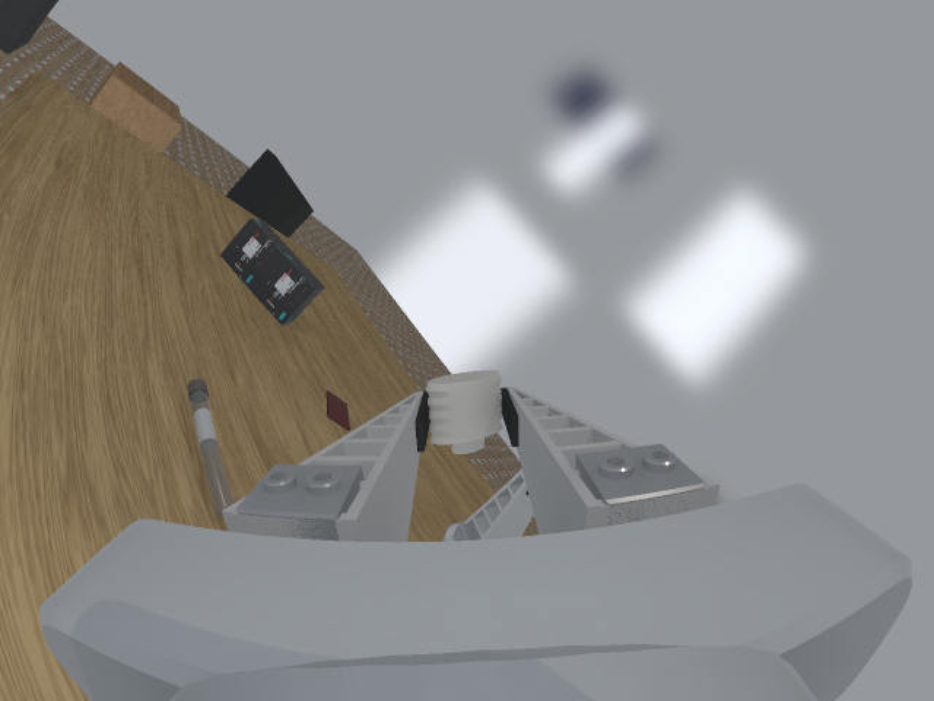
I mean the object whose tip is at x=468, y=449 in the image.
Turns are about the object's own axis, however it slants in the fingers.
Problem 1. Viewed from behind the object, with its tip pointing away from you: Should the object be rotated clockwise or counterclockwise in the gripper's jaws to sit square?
Clockwise
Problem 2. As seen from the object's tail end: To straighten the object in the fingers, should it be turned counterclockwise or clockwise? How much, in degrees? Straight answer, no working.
Clockwise, 27 degrees
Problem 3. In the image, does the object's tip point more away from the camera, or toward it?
Away
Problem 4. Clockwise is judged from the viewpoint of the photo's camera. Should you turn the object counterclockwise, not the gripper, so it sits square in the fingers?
No
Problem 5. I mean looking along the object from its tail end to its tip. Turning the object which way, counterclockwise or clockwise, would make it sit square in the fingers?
Clockwise
